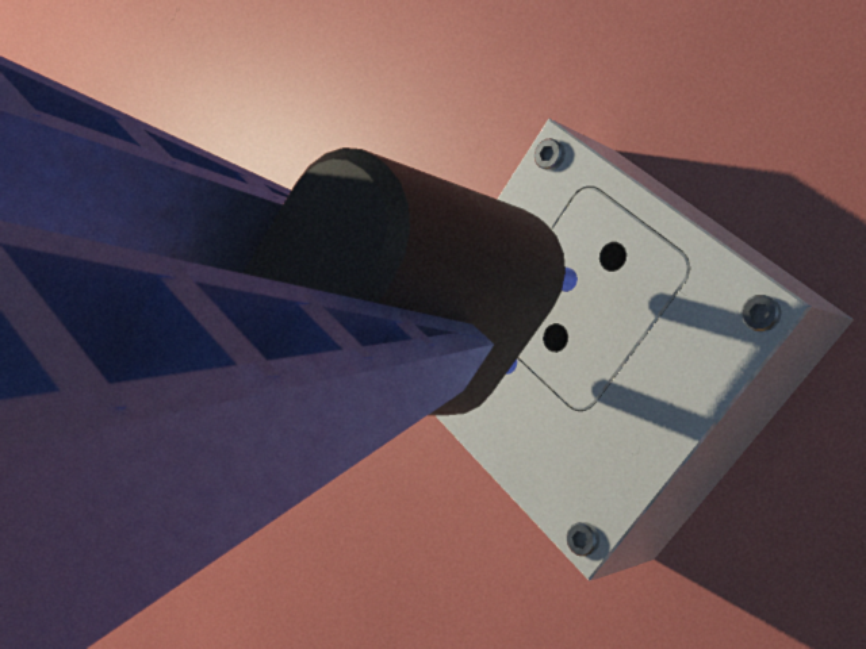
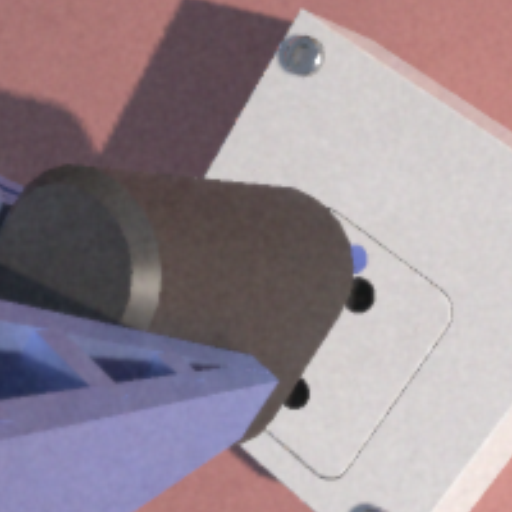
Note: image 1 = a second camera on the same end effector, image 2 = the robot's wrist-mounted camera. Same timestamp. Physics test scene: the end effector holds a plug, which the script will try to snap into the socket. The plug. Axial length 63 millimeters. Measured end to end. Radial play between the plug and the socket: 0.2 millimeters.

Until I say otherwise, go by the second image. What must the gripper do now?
Swing the plug's back end 2.6° nearer to the camera, pivoting on its tip. Move the plug 4.9 mm toward the bottom of the picture and 4.5 mm further from the camera. Then guide it straight in.
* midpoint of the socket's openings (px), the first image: [583, 298]
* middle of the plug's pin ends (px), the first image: [537, 322]
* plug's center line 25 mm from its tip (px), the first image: [463, 309]
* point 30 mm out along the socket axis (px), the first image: [496, 281]
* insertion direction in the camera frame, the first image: [0.60, 0.07, 0.79]
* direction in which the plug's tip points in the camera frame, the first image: [0.57, 0.07, 0.82]
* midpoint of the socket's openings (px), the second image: [325, 344]
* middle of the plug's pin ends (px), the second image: [321, 312]
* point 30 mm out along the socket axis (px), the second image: [229, 357]
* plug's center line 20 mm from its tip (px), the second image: [250, 318]
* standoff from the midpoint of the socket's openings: 9.7 mm
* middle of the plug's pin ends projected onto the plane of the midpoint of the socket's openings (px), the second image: [348, 310]
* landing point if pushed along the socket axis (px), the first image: [563, 325]
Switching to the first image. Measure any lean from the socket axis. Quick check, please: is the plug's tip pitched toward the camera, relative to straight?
No
